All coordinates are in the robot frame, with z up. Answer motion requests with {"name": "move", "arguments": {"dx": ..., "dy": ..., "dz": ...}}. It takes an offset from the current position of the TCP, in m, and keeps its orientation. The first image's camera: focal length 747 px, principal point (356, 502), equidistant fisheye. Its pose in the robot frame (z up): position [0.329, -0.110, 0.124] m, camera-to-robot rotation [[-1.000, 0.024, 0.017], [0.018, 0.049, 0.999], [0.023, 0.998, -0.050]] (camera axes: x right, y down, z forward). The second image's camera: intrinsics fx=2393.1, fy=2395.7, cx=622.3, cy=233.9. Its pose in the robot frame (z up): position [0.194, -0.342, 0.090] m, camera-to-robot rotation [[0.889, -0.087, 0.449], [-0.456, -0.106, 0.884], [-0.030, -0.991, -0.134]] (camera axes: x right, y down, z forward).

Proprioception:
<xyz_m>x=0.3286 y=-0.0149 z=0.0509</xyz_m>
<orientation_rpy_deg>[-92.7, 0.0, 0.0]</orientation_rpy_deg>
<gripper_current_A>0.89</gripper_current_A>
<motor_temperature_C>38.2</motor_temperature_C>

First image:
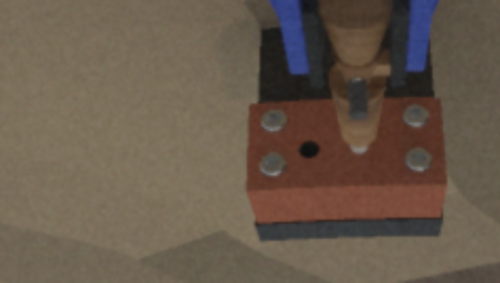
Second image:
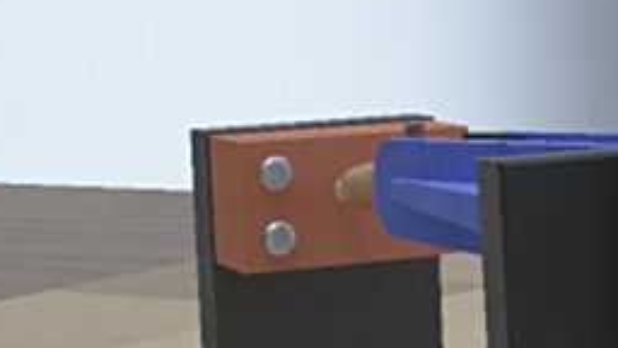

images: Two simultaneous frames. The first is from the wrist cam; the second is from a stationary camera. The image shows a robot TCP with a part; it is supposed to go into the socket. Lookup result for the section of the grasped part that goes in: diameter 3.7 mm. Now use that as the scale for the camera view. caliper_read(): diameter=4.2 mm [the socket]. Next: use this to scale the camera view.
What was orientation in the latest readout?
[-92.7, 0.0, 0.0]
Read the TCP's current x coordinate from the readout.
0.3286 m
